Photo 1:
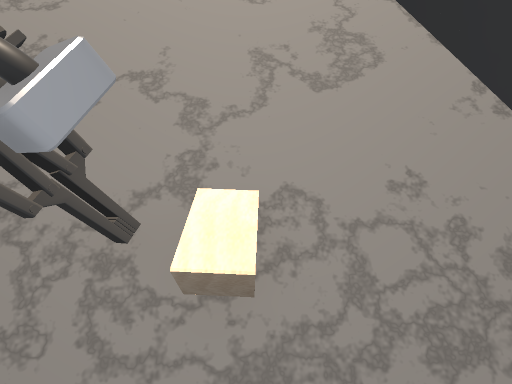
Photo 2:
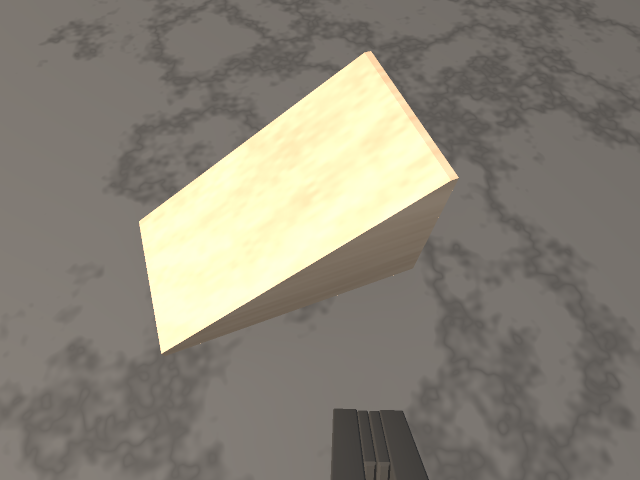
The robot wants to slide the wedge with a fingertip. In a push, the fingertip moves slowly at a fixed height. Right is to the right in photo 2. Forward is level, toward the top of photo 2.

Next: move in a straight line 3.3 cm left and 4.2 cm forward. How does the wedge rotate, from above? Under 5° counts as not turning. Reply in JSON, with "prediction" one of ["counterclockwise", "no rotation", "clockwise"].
{"prediction": "clockwise"}

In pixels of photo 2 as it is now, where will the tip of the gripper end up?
[242, 281]

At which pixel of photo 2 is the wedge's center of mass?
[305, 209]

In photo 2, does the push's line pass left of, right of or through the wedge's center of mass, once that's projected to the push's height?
Left of it
